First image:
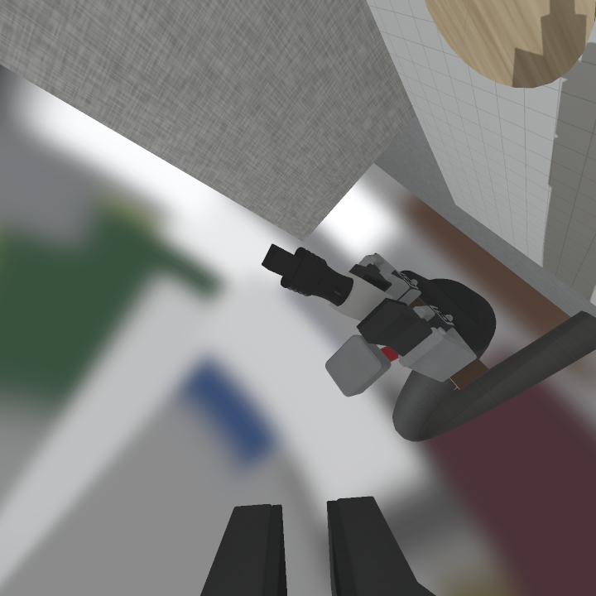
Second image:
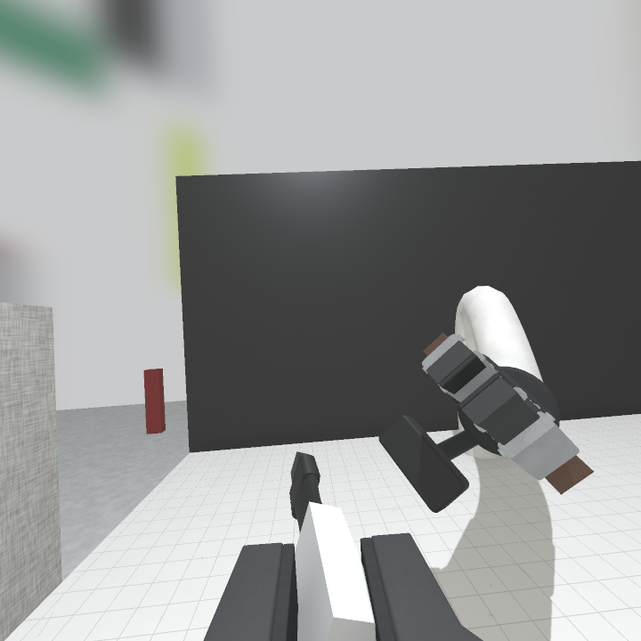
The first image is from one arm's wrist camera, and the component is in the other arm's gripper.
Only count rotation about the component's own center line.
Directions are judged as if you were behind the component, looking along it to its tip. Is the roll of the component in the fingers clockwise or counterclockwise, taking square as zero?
Clockwise

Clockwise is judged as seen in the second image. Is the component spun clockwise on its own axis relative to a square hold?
Yes

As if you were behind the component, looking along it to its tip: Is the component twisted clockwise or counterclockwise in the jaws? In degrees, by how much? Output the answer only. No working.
19.8° clockwise

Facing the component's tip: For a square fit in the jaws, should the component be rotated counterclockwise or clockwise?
Clockwise
